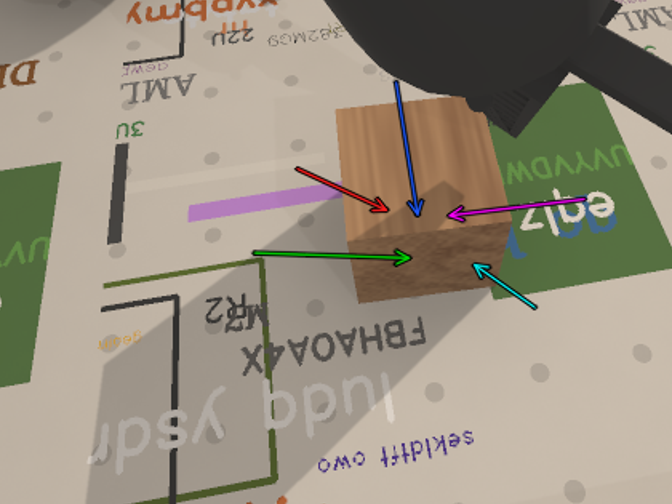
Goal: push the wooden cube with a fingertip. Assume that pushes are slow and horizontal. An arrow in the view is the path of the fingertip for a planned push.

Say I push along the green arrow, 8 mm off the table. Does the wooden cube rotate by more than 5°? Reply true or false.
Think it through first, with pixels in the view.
The push goes from [254, 253] to [408, 258].
In the view, it goes mostly right.
The center of mass is at [417, 200]. Projected to the push's height, it's at [417, 223].
The push's line passes below the center of mass.
Pushing right, below the center of mass, turns it counterclockwise.
Answer: true
